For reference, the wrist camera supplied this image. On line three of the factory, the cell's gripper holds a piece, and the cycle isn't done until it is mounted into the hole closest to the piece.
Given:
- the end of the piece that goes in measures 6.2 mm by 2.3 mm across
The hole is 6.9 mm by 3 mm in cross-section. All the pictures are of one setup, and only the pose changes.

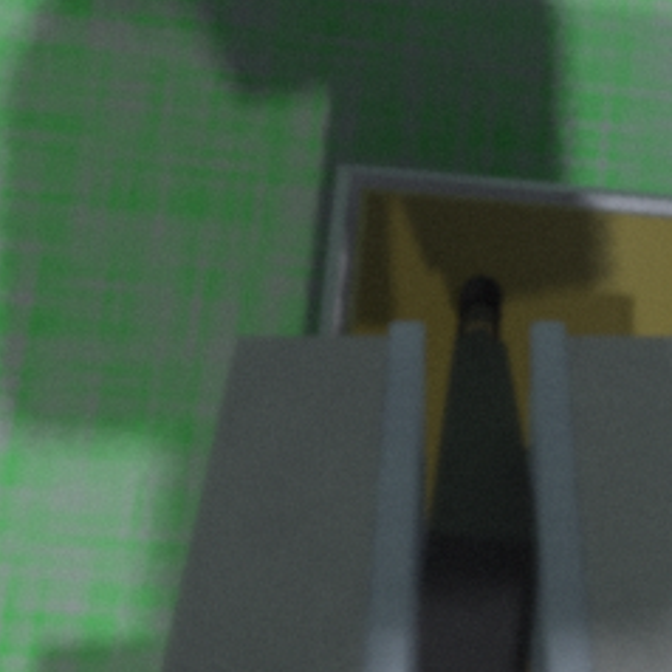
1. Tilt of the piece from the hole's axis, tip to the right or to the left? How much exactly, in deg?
right, 8.9°

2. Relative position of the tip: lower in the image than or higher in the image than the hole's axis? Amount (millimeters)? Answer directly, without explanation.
lower, 0.6 mm

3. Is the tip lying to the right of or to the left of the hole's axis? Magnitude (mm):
left, 1.1 mm
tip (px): x=476, y=341

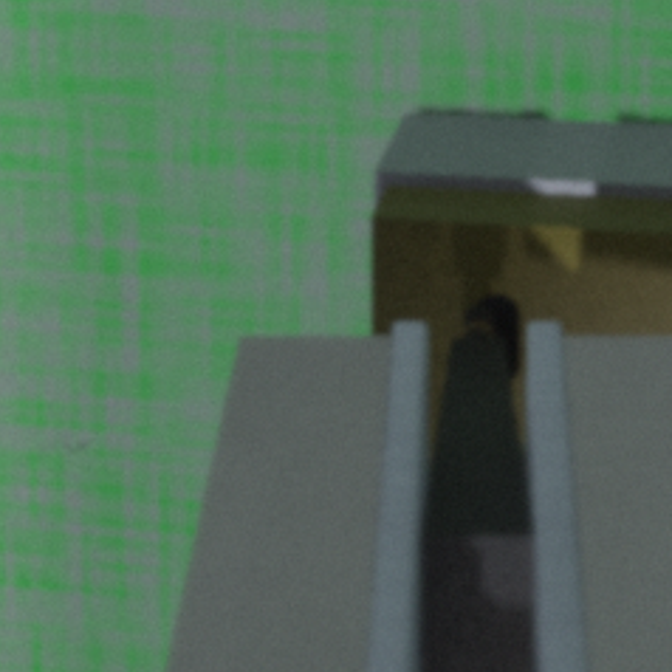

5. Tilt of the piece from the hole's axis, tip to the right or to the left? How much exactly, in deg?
left, 6.7°

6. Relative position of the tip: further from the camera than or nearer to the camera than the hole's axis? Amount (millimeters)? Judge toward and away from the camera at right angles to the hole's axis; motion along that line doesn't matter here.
nearer, 0.4 mm

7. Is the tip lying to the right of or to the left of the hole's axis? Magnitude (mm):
left, 1.5 mm
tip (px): x=477, y=341

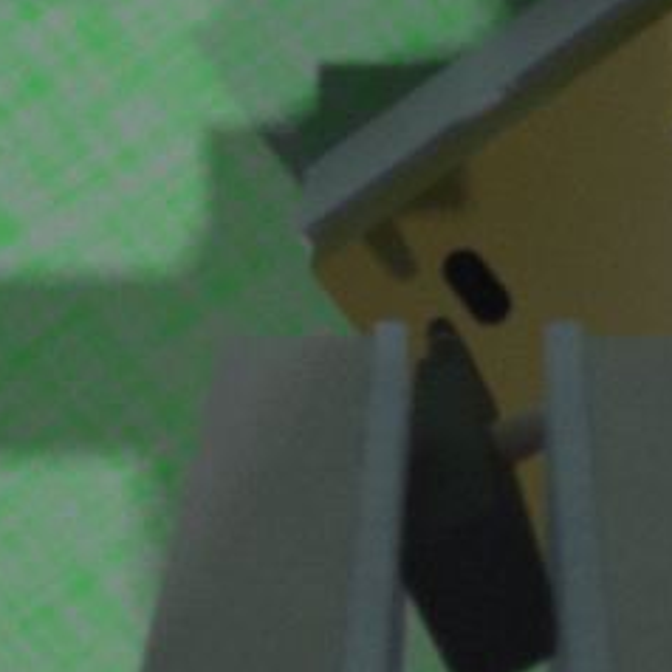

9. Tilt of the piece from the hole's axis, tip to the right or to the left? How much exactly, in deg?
left, 1.1°

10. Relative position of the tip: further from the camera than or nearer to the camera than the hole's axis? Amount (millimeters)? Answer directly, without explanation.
further, 1.4 mm

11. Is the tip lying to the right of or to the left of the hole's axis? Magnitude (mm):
left, 2.5 mm
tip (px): x=452, y=351

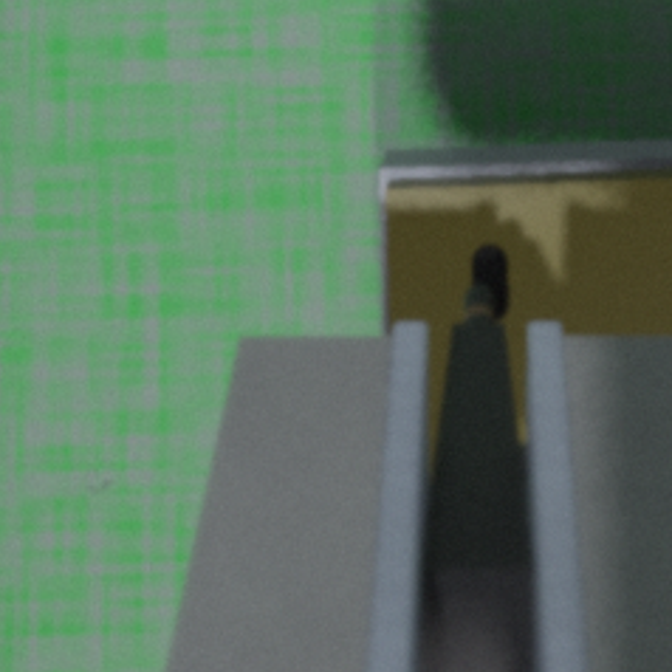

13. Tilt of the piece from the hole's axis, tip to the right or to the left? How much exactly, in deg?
left, 0.1°

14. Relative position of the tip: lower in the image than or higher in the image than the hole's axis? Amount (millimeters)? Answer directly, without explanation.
higher, 4.8 mm

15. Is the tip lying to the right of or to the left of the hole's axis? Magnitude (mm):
left, 0.9 mm
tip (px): x=479, y=319

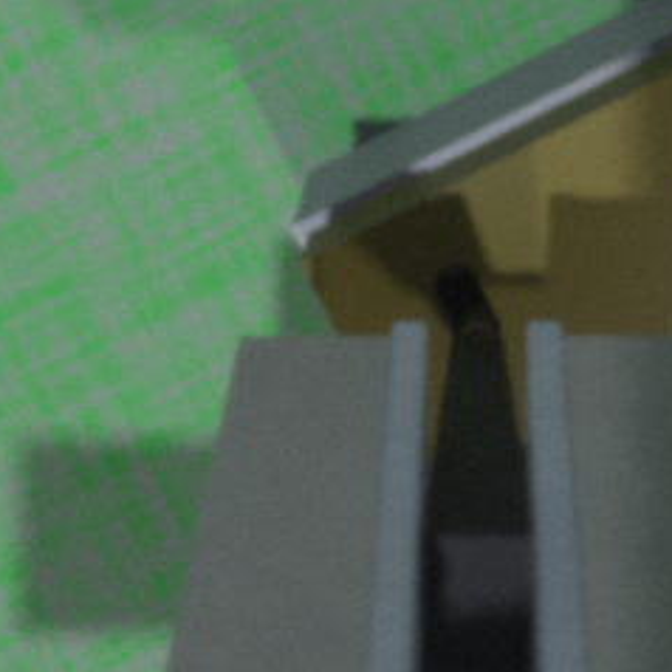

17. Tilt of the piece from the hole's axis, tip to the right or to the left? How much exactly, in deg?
0.0°

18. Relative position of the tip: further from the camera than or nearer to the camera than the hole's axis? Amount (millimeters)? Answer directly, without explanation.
further, 1.6 mm

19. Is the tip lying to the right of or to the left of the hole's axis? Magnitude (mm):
right, 0.8 mm
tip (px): x=477, y=341

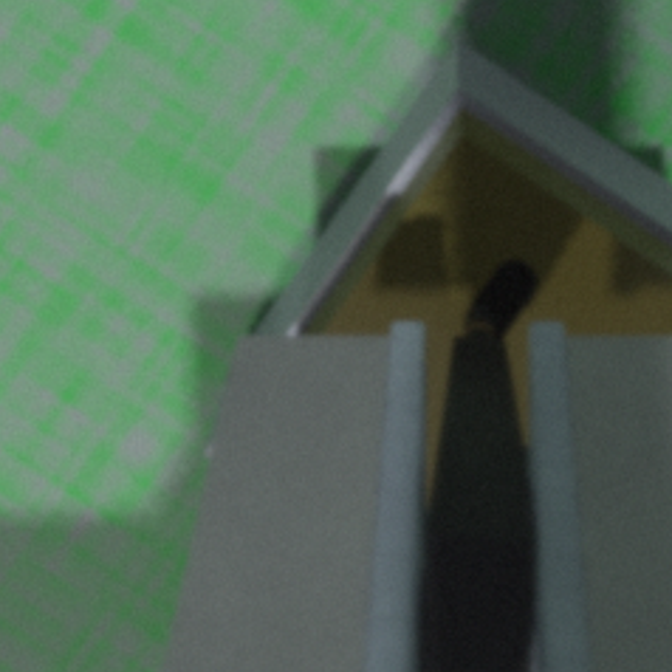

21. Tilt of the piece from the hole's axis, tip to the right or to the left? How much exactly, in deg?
right, 0.7°

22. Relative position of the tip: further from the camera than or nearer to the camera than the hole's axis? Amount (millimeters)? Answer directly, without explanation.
further, 2.8 mm

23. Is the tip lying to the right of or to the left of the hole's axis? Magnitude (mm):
left, 2.1 mm
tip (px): x=476, y=341

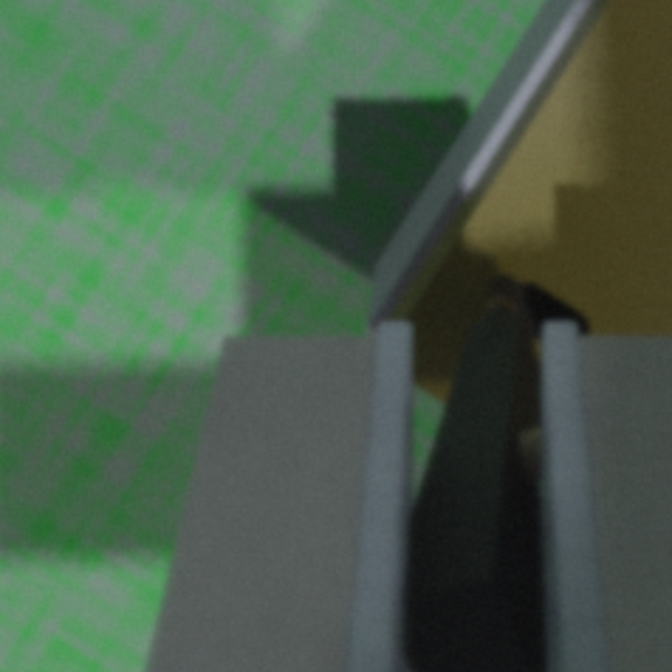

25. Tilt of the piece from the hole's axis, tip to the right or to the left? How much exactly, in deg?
right, 6.3°

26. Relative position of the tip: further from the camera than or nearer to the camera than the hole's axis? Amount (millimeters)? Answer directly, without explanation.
nearer, 1.9 mm

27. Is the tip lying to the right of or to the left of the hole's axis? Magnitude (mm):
left, 2.6 mm
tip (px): x=513, y=307
